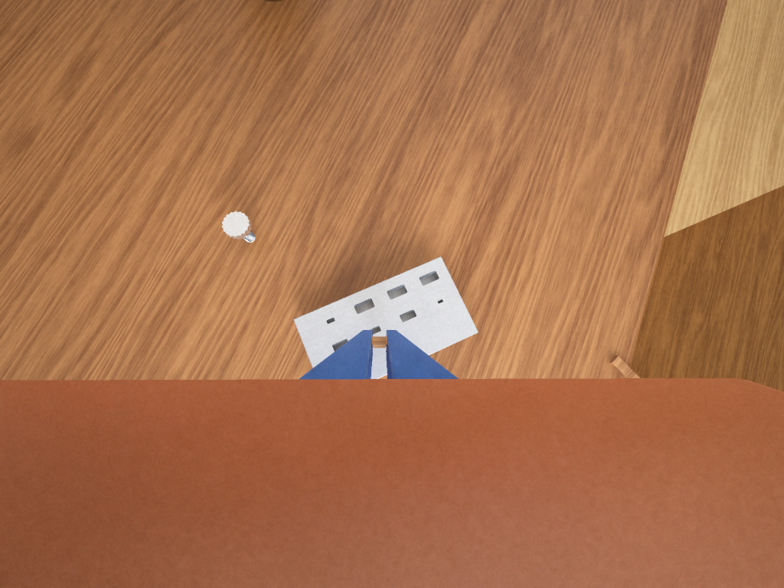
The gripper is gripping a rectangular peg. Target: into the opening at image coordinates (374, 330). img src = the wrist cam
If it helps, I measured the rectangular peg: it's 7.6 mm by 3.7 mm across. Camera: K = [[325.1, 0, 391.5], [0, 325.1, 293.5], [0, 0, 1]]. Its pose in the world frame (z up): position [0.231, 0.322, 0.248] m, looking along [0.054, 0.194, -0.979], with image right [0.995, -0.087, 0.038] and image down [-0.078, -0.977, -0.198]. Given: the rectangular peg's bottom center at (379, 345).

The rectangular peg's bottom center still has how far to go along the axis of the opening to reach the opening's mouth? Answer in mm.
Hard to tell when looking along the axis: probably 6 to 30 mm. A look from the side would help.

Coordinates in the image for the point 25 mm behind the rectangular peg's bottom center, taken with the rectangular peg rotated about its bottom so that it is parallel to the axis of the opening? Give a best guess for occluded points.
(379, 343)

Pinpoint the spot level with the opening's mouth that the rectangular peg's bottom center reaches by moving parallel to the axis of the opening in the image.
(379, 346)

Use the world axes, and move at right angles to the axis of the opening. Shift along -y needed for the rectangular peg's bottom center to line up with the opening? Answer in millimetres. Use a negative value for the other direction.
-11.0

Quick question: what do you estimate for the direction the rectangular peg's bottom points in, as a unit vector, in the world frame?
[0.00, 0.00, -1.00]

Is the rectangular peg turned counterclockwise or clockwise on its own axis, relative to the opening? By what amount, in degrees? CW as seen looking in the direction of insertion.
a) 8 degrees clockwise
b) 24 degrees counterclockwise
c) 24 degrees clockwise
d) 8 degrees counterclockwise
c

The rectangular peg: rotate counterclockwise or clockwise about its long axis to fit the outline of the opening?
Counterclockwise

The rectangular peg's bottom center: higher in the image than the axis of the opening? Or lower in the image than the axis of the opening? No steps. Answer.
Lower

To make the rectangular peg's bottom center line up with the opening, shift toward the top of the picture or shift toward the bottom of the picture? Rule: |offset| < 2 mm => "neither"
Up

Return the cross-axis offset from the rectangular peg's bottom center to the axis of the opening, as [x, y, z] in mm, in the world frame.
[-2.2, 11.0, 0.0]
